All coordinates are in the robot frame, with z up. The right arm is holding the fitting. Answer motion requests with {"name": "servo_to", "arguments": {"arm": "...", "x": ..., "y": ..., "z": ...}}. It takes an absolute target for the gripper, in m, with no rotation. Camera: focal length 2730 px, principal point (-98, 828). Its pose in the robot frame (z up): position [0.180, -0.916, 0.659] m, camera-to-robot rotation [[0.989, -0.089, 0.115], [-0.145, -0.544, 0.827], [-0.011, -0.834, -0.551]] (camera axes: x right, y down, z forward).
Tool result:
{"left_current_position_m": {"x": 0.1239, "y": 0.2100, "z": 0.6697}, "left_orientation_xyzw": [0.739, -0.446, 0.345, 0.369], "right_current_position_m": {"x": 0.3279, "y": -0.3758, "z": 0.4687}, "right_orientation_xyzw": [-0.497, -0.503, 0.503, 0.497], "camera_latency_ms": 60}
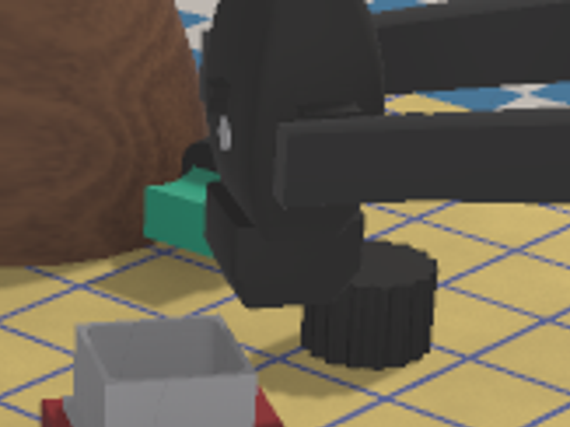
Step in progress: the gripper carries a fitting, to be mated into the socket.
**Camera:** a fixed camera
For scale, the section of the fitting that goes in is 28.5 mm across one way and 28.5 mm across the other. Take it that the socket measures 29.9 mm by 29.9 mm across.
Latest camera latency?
60 ms

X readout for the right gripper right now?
0.3279

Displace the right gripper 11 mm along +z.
{"name": "servo_to", "arguments": {"arm": "right", "x": 0.3279, "y": -0.3758, "z": 0.4797}}
